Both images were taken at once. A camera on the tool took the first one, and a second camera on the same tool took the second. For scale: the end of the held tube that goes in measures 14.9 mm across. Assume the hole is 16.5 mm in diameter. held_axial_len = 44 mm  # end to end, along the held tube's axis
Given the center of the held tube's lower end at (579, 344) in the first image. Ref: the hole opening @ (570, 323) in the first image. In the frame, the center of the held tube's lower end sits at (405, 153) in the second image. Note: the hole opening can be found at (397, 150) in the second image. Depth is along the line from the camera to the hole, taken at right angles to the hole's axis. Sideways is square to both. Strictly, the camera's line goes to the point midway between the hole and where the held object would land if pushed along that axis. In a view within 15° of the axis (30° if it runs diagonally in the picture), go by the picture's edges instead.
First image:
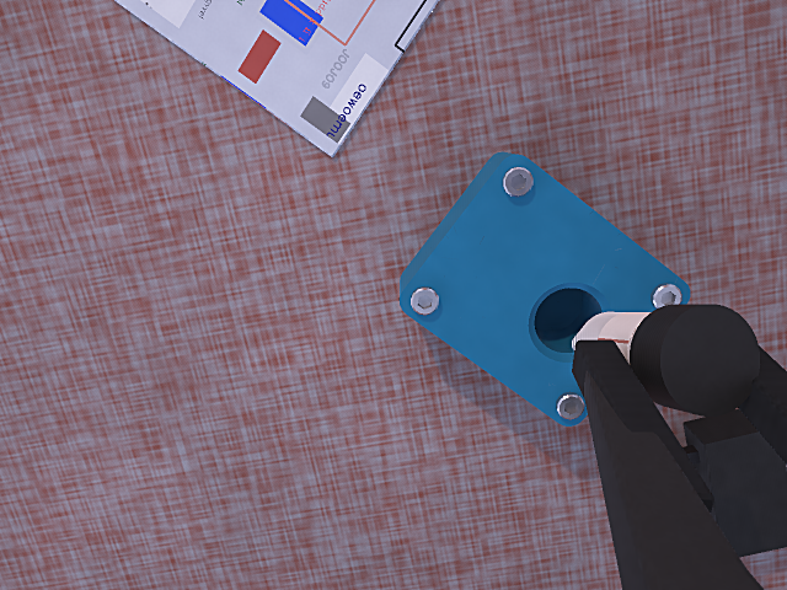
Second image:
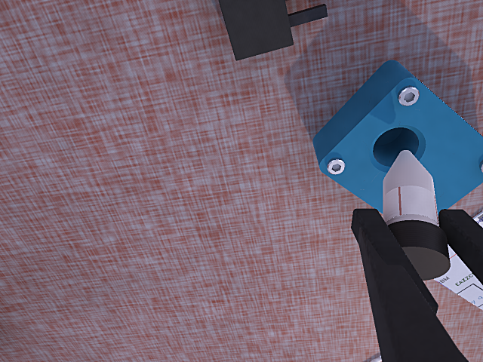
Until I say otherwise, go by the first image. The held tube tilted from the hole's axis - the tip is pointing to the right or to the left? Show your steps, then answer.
Tip at (579, 344)
30 mm back along its center line: (659, 353)
If it were straight, that would be at (625, 398)
The difference has a component of 33.1 px to the right
At about 5.57 px/mm, that's 33.1 / 5.57 = 5.9 mm
Its back end leans asin(5.9 / 30) = 11° that way, so its tip points to the left
So: Left

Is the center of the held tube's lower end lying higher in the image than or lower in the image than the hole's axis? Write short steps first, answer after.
Tip at (579, 344), hole at (570, 323)
Gap along the axis ≈ 7.6 mm
Pushed straight in, it lands at (570, 333)
Its miss has a component of 10.5 px toward the bottom of the picture
Scale that way ≈ 4.0 px/mm
Offset = 10.5 / 4.0 = 2.6 mm
So: Lower

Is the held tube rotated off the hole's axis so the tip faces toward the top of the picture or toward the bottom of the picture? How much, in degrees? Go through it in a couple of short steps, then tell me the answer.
Tip at (579, 344)
30 mm back along its center line: (659, 353)
If it were straight, that would be at (625, 398)
The difference has a component of 41.7 px toward the top of the picture
At about 5.21 px/mm, that's 41.7 / 5.21 = 8.0 mm
Its back end leans asin(8.0 / 30) = 15° that way, so its tip points toward the bottom of the picture
So: Down, 15°
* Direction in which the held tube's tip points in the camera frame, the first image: [-0.18, 0.02, 0.98]
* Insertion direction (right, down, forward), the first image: [0.01, -0.25, 0.97]
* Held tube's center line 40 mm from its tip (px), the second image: (412, 253)
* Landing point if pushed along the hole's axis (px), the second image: (398, 143)
